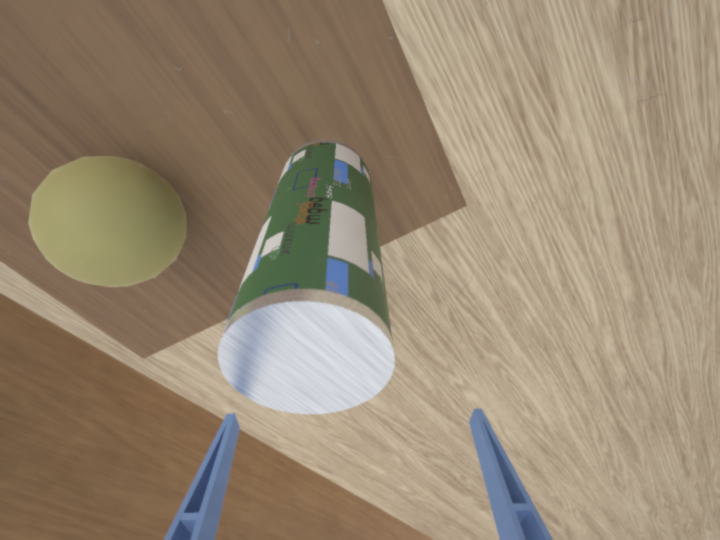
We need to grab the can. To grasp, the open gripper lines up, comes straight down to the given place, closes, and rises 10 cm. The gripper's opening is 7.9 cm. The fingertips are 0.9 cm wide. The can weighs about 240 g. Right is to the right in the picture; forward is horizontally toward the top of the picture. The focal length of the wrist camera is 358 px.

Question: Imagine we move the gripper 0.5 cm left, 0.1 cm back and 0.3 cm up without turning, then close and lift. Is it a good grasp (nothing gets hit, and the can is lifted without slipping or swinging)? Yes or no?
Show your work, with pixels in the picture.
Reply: Open fingertips: (221, 429) and (458, 424)
Their height above the table: 14.0 cm
Way in: clear.
Between the pads: nothing. They close 0.6 cm short of it.
Answer: No

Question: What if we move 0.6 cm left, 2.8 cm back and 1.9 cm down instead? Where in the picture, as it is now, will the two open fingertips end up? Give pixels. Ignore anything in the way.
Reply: (248, 415) and (434, 411)

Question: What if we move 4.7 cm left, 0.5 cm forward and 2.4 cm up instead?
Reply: (35, 497) and (329, 489)

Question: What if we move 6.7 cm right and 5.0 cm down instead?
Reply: (414, 312) and (586, 310)

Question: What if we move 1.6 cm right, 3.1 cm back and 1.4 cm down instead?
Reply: (299, 426) and (486, 422)
